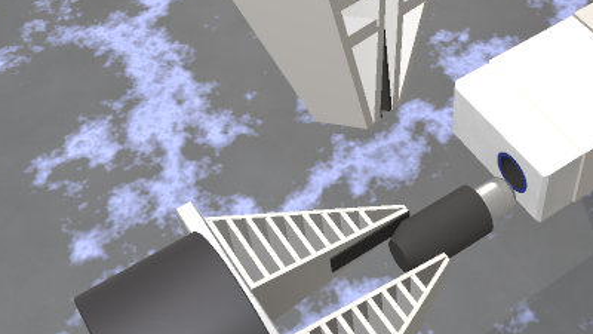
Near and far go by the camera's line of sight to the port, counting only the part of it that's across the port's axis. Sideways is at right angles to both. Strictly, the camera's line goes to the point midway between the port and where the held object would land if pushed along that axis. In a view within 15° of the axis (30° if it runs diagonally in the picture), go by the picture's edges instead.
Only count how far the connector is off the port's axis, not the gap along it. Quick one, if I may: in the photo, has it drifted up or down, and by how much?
Down, 4.4 mm
